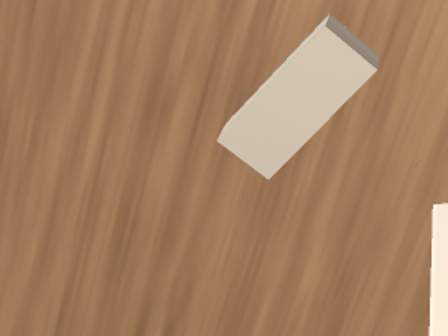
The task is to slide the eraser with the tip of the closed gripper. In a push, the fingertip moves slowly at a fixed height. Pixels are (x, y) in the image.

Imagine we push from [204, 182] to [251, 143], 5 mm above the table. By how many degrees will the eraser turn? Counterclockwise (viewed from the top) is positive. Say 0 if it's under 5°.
0
